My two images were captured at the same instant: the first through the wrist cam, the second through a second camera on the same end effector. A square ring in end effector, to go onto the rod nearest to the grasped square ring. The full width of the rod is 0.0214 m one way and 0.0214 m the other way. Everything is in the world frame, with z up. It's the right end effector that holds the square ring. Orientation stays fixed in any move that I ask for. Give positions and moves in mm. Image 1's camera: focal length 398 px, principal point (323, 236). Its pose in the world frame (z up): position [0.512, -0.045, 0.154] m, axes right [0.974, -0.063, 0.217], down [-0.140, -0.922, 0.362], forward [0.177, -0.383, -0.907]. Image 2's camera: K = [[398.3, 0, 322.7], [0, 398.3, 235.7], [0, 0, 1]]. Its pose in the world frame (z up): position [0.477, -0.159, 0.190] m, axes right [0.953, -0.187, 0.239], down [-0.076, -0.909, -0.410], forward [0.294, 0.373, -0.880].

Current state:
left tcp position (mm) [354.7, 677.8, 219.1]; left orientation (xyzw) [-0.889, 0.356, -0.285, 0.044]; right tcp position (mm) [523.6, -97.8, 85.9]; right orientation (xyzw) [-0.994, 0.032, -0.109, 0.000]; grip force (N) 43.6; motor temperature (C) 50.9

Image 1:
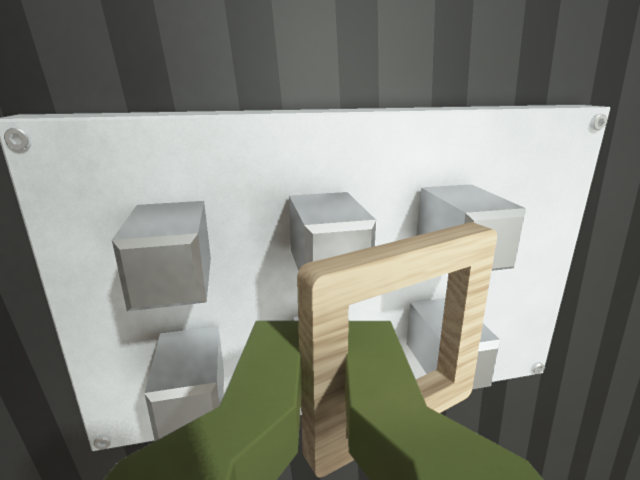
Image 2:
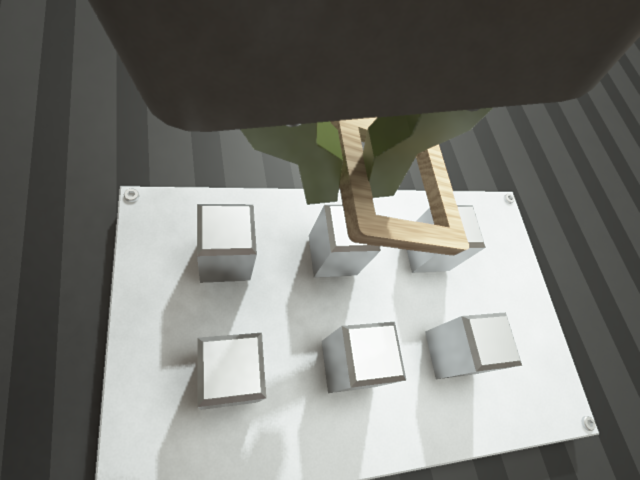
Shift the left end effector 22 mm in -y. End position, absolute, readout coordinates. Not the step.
[354.7, 655.8, 219.1]

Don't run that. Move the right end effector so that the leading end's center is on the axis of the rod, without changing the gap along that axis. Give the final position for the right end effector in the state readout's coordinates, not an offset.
[522.0, -94.9, 85.9]
